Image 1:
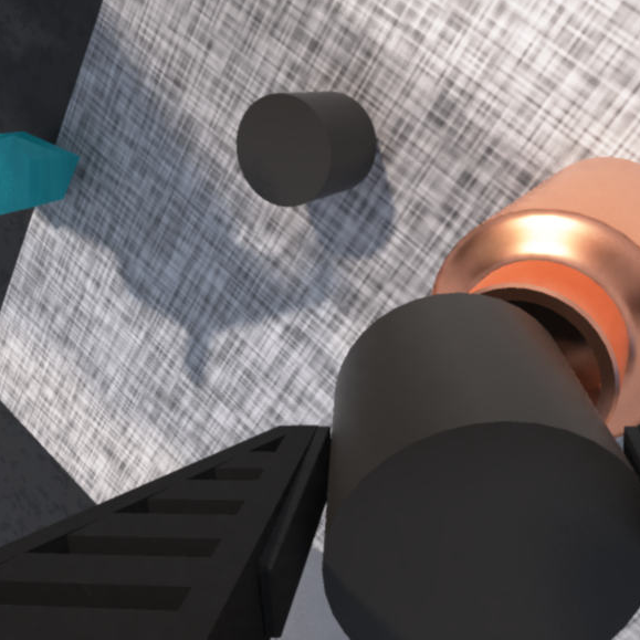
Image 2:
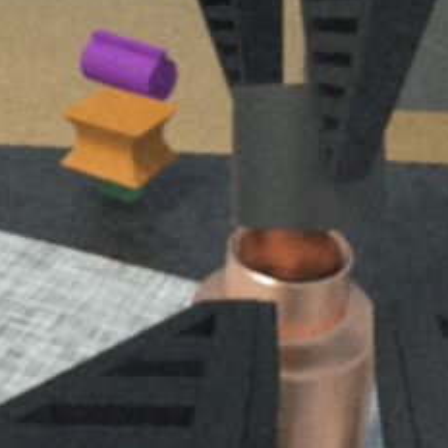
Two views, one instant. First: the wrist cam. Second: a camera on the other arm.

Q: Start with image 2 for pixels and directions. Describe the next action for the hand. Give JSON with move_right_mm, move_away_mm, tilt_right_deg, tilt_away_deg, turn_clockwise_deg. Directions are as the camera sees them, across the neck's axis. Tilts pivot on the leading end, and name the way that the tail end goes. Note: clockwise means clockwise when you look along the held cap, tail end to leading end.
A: {"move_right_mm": -3.8, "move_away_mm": 6.6, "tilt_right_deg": 6, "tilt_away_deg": -28, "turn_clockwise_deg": 0}
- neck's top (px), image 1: (520, 373)
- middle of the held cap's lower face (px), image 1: (451, 399)
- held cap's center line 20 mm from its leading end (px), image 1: (475, 494)
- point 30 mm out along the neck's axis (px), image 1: (456, 480)
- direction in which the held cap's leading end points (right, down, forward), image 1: [-0.04, -0.32, 0.95]
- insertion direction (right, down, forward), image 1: [0.43, -0.22, 0.88]
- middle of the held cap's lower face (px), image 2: (308, 225)
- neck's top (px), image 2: (290, 247)
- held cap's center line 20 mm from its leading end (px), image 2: (307, 135)
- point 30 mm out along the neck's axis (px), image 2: (300, 133)
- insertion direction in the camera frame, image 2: [-0.04, 0.94, 0.34]
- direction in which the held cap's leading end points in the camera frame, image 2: [0.00, 0.99, -0.14]
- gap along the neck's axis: 10.7 mm
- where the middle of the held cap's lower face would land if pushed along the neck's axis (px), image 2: (304, 265)
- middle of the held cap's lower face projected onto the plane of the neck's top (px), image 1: (474, 370)
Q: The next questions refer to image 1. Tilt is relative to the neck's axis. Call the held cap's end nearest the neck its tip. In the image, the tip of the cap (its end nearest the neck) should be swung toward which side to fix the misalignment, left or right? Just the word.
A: right
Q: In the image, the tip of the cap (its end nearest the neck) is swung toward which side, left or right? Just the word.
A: left
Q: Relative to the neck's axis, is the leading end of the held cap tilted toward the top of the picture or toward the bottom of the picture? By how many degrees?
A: 4° up
